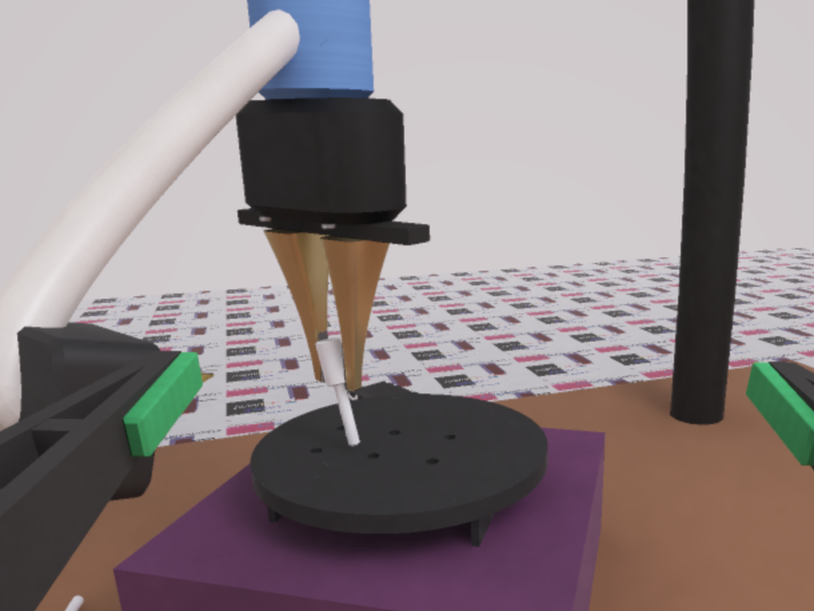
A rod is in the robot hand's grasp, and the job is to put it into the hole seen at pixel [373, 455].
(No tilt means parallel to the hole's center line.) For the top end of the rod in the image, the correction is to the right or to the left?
right

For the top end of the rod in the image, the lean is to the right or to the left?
left

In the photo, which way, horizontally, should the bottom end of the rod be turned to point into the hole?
Left

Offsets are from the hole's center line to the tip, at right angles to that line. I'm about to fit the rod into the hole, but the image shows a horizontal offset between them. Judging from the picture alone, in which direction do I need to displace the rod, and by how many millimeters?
Right, 7.2 mm.

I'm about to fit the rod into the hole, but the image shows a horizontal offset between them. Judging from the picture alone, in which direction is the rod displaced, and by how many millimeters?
Left, 7.2 mm.

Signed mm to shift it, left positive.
-7.2 mm

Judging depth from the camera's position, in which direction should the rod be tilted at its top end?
Toward the camera's position

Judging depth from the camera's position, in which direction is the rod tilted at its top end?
Away from the camera's position

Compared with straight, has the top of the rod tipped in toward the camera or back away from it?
It has tipped 9 degrees back away from the camera.

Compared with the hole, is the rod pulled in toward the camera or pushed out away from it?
Pushed out
